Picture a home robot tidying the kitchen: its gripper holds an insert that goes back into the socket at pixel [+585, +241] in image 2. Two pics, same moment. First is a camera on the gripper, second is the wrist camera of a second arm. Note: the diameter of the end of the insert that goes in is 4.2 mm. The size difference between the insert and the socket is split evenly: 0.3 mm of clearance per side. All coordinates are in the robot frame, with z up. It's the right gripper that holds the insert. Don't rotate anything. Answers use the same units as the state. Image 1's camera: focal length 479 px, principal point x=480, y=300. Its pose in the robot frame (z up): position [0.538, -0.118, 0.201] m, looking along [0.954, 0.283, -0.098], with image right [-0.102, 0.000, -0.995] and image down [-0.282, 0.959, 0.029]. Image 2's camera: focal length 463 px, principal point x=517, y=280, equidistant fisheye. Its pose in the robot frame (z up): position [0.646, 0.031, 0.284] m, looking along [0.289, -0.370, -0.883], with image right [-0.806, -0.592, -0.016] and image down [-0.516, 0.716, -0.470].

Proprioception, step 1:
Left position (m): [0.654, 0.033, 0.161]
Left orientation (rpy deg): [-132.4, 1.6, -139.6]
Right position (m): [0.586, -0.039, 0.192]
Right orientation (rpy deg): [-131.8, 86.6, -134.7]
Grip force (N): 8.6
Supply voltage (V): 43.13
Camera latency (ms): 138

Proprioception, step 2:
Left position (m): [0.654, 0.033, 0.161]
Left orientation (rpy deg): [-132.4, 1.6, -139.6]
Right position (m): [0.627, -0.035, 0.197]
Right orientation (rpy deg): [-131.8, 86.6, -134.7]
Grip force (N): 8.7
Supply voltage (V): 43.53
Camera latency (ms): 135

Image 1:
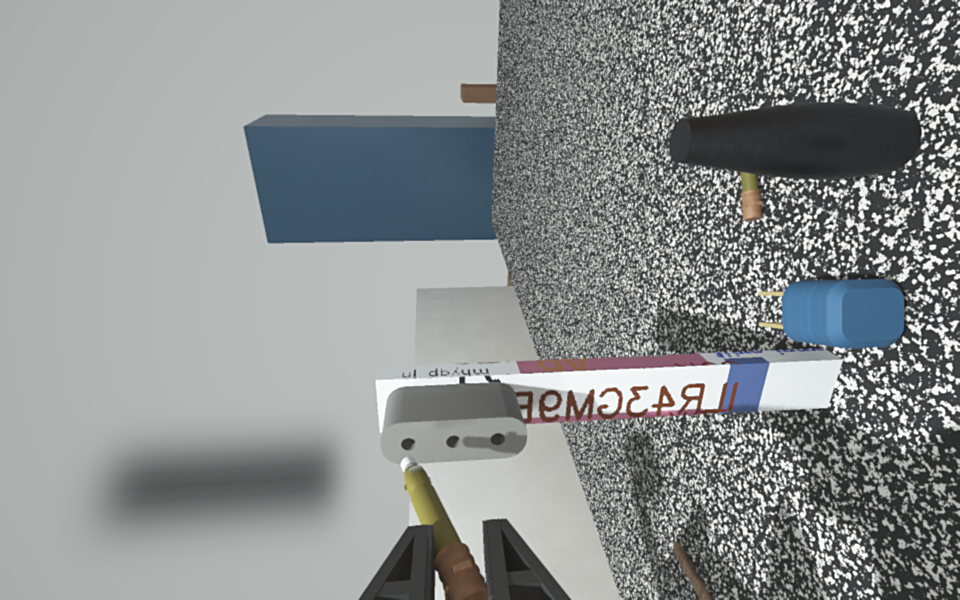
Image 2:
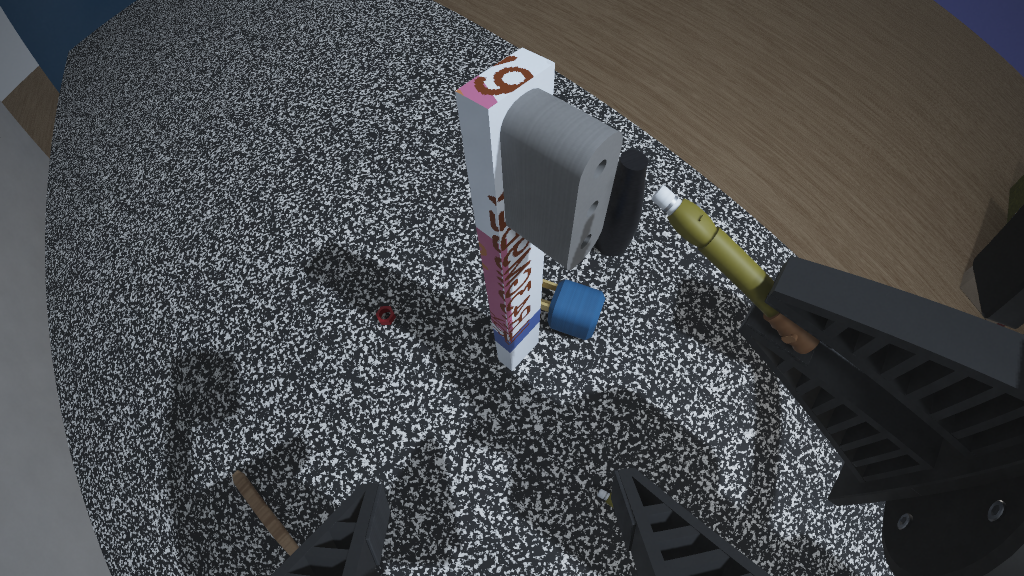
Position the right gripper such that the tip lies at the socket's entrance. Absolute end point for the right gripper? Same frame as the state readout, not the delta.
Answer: [0.640, -0.033, 0.169]
